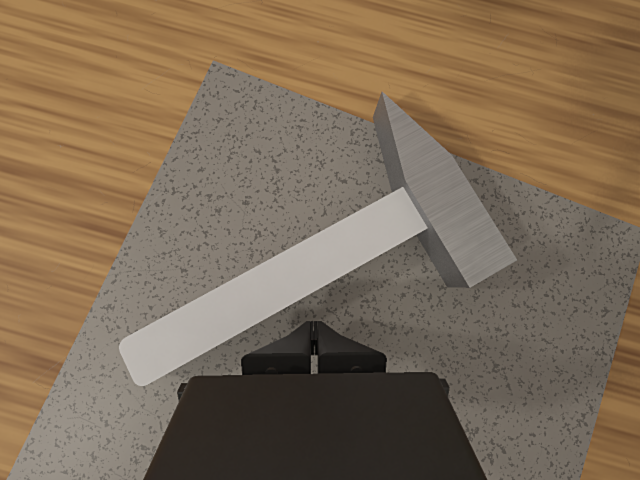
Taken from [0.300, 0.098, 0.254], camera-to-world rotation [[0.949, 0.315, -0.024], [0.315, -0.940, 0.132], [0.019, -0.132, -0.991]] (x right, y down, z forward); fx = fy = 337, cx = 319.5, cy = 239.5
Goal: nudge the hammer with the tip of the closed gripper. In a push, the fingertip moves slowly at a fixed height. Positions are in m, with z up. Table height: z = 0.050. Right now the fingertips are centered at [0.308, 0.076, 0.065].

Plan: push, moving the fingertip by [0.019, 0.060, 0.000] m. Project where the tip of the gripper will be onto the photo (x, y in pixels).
[378, 236]

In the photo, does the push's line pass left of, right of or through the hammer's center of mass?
Left of it

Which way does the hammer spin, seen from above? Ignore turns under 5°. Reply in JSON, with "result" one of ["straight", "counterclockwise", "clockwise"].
{"result": "clockwise"}

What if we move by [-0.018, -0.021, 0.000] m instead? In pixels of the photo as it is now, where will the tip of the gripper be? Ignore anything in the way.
[268, 356]

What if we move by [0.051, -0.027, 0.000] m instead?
[387, 409]
